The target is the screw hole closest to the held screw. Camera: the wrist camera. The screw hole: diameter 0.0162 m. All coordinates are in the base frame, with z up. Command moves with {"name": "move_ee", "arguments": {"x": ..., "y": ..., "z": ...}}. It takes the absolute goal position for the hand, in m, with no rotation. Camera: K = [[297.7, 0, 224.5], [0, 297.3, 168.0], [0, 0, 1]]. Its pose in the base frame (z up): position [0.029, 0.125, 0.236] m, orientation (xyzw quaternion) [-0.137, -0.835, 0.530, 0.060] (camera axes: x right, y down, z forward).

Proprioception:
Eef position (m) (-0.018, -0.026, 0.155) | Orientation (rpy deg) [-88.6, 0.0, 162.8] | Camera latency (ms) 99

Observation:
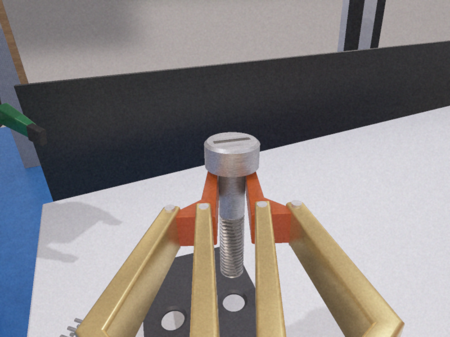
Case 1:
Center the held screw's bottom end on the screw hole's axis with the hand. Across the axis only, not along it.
{"name": "move_ee", "arguments": {"x": -0.019, "y": -0.028, "z": 0.155}}
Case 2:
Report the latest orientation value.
[-88.6, 0.0, 162.8]
